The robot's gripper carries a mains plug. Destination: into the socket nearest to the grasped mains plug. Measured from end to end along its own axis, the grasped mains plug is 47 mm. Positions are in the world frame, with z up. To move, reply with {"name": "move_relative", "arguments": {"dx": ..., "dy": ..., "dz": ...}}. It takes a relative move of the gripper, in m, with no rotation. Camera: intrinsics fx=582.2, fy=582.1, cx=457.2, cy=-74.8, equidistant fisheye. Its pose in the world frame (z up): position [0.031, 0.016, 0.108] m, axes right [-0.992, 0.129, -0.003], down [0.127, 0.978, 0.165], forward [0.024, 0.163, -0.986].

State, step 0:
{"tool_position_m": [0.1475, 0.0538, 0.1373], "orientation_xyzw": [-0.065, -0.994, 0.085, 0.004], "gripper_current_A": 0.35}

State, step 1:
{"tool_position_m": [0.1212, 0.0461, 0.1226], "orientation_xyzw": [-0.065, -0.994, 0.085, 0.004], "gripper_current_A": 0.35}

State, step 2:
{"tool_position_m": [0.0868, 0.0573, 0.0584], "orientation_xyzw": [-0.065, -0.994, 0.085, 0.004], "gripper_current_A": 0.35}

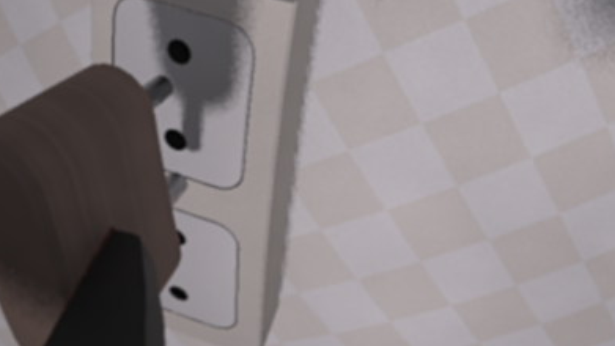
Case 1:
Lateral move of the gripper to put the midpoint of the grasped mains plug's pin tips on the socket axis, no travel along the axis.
{"name": "move_relative", "arguments": {"dx": -0.0006, "dy": -0.0052, "dz": 0.0000}}
